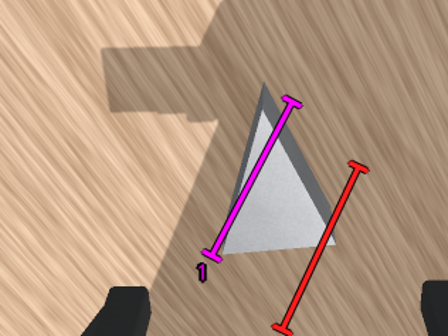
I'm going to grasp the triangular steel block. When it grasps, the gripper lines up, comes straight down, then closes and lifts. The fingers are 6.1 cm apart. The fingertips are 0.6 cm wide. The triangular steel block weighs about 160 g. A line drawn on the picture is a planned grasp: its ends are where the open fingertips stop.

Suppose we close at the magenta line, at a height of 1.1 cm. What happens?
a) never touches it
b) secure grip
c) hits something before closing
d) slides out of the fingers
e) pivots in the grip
b
